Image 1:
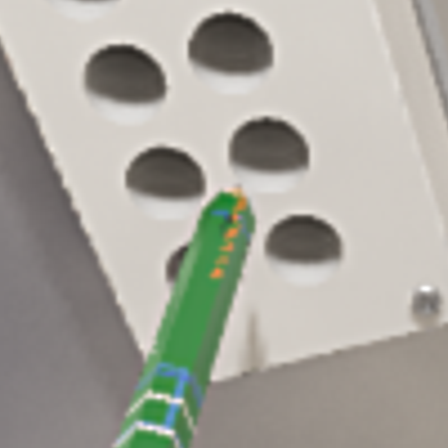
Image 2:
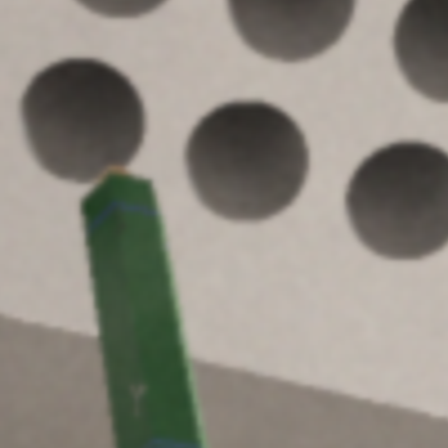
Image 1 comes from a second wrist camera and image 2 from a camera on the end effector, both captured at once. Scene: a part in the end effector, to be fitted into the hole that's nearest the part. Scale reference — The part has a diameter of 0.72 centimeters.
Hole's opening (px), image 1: [268, 156]
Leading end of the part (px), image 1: [238, 188]
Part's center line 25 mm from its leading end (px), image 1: [210, 273]
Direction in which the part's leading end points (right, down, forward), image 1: [0.08, -0.60, 0.80]
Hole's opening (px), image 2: [82, 121]
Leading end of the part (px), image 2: [114, 166]
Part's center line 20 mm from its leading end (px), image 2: [132, 271]
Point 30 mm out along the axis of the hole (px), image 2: [76, 273]
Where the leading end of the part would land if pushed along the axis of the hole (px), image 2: [115, 104]
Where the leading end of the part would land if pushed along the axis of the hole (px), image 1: [247, 143]

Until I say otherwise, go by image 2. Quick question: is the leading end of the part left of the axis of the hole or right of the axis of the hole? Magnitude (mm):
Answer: 3 mm right

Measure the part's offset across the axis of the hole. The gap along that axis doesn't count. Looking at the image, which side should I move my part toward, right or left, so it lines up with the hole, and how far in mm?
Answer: Left, 3 mm

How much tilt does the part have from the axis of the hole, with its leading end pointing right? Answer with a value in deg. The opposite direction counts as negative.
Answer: -5

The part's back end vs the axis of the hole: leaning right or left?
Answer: Right

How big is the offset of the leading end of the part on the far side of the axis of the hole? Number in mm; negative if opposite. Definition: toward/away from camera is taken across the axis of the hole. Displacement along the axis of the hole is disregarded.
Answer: -2

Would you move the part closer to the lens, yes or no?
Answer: No

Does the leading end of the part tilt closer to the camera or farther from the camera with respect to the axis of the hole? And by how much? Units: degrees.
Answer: 0°
